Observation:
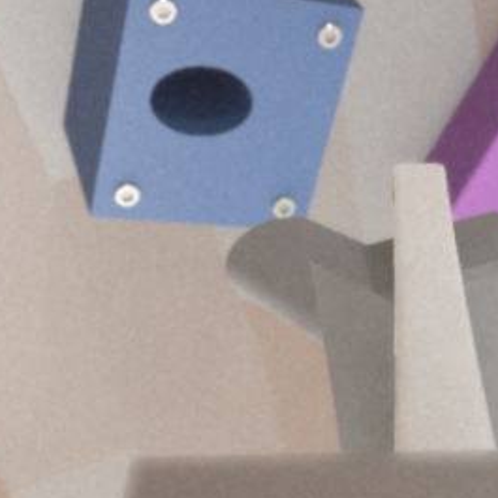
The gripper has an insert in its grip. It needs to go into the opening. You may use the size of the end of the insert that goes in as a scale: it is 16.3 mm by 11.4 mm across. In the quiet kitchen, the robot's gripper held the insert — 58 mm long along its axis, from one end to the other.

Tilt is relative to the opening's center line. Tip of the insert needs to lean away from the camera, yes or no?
No
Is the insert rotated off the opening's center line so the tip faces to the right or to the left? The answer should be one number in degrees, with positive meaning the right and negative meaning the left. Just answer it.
-14
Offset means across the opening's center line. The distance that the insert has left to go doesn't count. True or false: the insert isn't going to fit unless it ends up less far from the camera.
False
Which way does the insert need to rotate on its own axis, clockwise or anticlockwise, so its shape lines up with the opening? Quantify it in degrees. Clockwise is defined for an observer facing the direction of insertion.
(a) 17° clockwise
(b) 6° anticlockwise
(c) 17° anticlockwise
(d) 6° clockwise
a
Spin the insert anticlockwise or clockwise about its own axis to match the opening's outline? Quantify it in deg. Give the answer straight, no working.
Clockwise, 17°
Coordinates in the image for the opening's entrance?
[202, 101]
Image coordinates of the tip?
[280, 258]
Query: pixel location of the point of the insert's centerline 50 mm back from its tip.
[458, 352]
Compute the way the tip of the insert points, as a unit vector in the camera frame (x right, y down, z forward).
[-0.49, -0.22, 0.84]
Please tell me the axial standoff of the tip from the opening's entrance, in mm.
55.6 mm
